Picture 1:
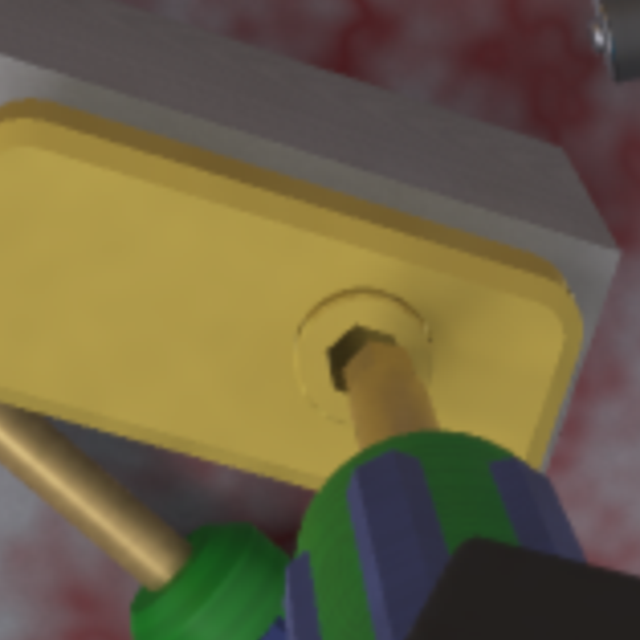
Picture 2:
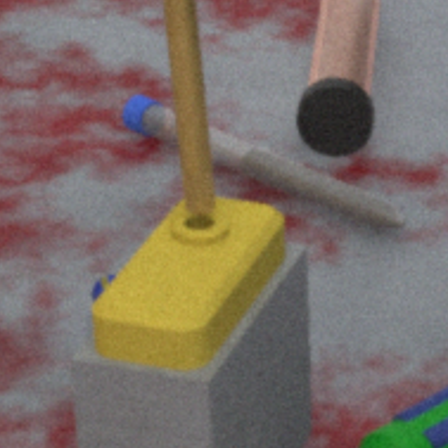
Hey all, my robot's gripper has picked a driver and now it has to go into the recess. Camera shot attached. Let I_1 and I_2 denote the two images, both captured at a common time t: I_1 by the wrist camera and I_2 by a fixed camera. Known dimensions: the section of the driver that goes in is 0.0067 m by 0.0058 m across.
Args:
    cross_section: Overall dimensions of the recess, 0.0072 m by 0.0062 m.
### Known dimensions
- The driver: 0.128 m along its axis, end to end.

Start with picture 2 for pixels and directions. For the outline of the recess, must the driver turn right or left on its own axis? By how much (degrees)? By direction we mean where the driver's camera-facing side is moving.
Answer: left, 6°
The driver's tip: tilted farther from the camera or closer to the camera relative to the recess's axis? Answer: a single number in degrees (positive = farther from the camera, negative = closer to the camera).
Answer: -1
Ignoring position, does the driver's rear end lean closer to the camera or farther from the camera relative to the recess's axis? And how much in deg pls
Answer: farther, 1°
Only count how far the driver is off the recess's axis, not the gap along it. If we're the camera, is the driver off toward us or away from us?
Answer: away from us
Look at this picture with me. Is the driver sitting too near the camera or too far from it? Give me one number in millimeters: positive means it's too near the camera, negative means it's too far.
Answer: -1.2 mm
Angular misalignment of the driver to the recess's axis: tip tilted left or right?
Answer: right
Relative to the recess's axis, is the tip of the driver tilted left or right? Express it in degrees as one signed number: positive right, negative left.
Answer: +3
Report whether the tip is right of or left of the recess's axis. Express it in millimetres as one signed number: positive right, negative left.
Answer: +0.5
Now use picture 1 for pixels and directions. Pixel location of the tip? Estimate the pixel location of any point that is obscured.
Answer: (380, 375)
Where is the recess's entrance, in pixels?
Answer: (364, 363)
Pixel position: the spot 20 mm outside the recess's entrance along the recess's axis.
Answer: (376, 429)
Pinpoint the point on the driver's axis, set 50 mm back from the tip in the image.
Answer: (427, 537)
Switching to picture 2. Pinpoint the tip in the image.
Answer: (201, 209)
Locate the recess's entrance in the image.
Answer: (199, 222)
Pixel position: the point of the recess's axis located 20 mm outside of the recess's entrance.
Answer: (194, 137)
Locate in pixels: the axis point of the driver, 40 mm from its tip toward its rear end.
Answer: (182, 33)
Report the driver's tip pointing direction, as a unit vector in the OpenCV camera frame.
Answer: [0.02, 0.83, 0.56]
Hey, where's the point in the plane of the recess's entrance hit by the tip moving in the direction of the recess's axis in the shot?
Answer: (201, 220)
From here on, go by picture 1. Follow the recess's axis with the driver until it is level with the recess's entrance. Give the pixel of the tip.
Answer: (379, 367)
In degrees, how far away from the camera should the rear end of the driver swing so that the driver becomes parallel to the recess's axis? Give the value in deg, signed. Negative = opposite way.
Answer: +2
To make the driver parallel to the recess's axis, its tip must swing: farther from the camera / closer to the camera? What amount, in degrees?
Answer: closer, 2°
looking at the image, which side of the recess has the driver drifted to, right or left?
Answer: right
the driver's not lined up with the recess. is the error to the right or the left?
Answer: to the right
